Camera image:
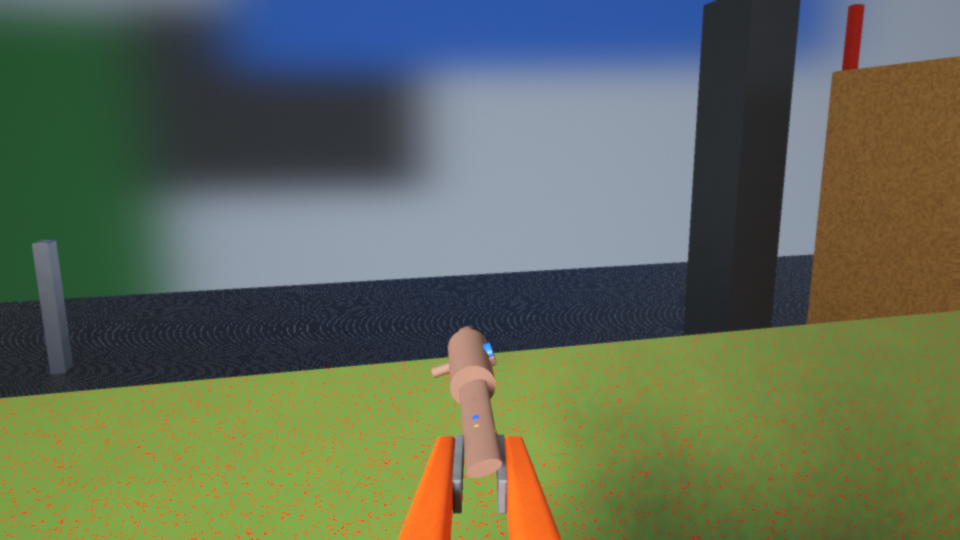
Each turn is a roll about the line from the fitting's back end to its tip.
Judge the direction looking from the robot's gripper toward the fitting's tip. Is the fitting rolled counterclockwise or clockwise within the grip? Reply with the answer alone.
counterclockwise
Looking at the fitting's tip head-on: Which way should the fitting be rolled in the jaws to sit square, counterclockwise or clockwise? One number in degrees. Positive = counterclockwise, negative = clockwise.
19
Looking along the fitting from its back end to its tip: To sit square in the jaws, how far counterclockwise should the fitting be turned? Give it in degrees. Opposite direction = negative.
-19
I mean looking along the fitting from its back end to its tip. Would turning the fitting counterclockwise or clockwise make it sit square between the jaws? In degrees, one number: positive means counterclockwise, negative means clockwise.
-19
